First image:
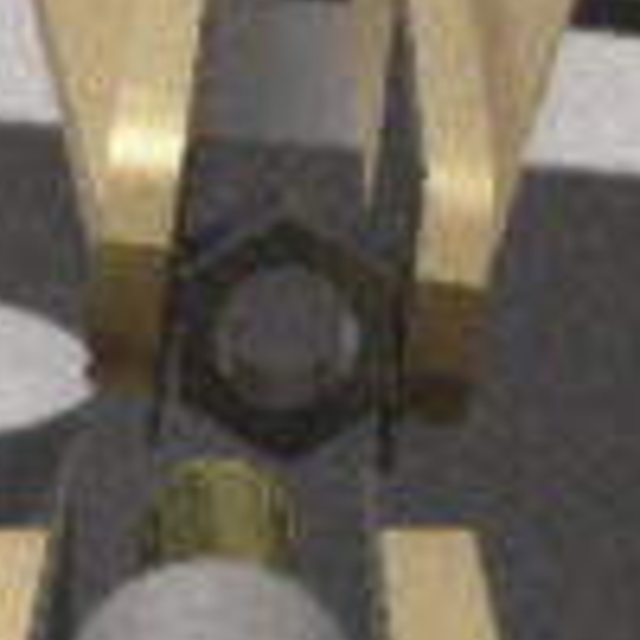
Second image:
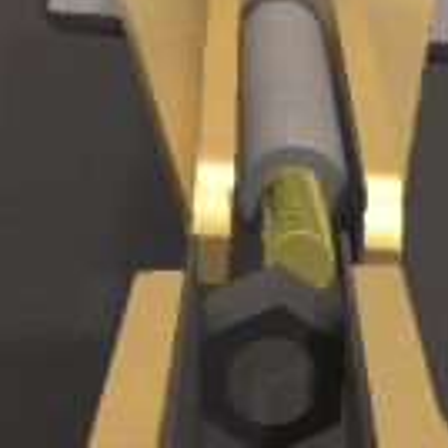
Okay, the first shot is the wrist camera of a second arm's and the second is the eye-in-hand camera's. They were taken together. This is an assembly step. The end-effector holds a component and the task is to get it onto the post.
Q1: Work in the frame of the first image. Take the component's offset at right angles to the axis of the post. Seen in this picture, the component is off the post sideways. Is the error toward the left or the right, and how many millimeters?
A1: Toward the right, 4 mm

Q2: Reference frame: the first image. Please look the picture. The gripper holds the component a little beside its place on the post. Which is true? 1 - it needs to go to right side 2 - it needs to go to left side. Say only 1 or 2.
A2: 2

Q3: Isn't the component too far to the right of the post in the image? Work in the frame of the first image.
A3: Yes

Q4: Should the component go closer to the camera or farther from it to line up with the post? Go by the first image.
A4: Farther

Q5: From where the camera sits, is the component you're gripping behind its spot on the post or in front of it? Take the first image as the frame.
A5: In front
